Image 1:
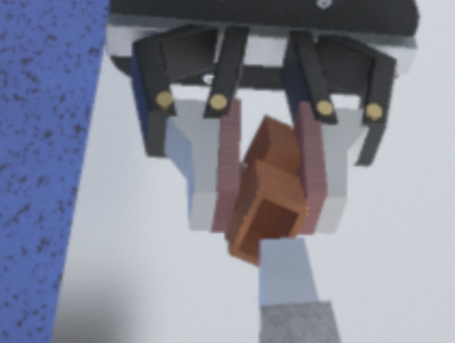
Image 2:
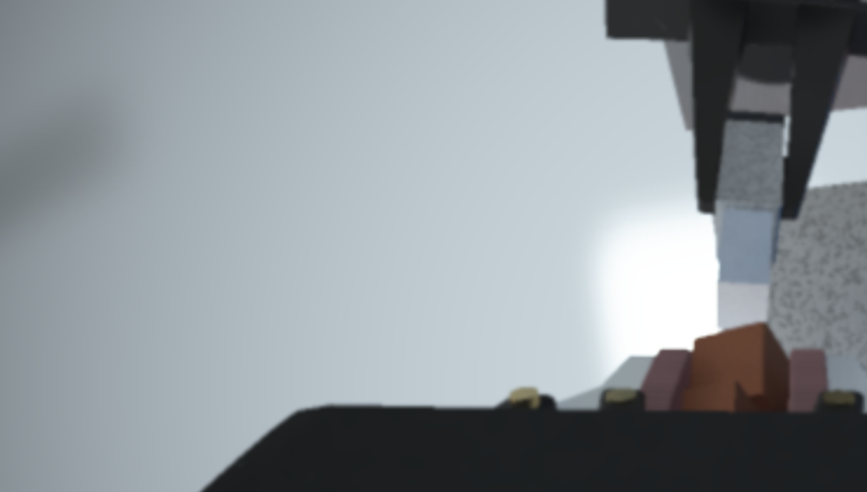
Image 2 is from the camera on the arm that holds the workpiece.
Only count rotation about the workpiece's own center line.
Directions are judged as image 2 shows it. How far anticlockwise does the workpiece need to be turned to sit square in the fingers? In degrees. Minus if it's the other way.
-21

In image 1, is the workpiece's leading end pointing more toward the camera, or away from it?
Toward
